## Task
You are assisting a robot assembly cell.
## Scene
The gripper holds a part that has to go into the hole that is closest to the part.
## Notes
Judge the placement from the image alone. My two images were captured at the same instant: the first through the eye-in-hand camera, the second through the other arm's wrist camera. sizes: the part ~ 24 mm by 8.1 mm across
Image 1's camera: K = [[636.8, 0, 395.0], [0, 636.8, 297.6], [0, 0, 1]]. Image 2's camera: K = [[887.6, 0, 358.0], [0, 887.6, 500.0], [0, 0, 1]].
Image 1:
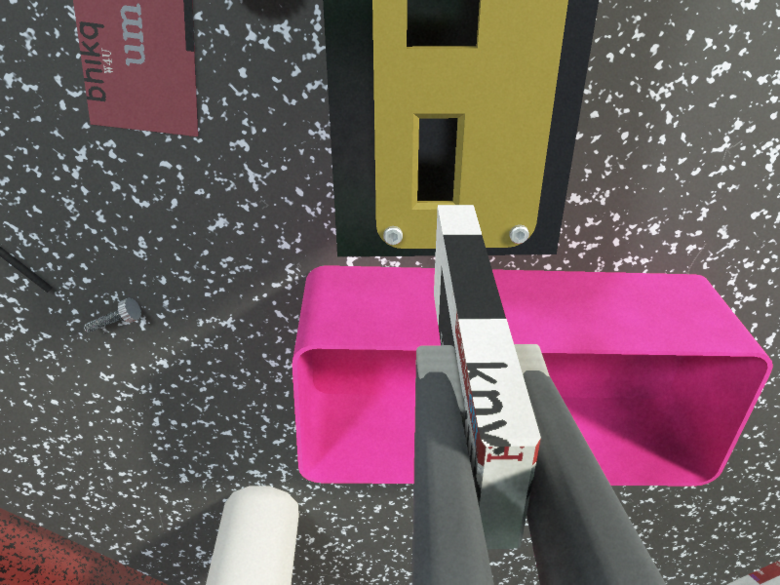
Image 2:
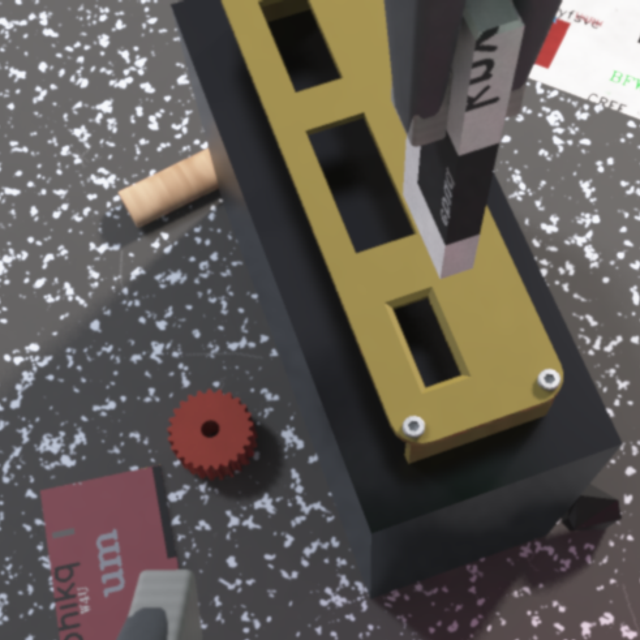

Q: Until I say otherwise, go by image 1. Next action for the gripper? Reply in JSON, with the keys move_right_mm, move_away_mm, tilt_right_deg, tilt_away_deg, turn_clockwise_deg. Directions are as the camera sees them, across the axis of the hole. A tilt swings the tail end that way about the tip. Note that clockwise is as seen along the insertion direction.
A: {"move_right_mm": 0.6, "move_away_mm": 1.1, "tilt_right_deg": 0, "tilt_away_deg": 0, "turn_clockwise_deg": 0}
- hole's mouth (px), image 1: [437, 163]
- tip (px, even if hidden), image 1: [452, 249]
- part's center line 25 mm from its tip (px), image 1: [464, 310]
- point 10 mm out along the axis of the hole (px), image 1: [439, 176]
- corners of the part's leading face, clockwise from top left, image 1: [440, 206], [469, 206], [463, 289], [436, 289]
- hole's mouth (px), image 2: [427, 339]
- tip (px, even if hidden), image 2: [437, 232]
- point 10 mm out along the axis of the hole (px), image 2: [429, 323]
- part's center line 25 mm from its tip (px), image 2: [446, 164]
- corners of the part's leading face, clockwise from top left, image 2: [407, 197], [432, 189], [468, 268], [441, 277]
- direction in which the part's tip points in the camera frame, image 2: [0.01, 0.28, 0.96]
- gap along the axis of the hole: 54.9 mm
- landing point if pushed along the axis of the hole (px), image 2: [423, 337]
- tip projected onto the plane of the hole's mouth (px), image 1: [434, 160]

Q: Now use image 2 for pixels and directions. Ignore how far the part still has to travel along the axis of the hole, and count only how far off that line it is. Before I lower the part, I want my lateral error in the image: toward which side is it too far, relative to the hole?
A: The left.

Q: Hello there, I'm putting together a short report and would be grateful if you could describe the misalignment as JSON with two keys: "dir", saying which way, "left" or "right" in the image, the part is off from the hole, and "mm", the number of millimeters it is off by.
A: {"dir": "left", "mm": 1.2}
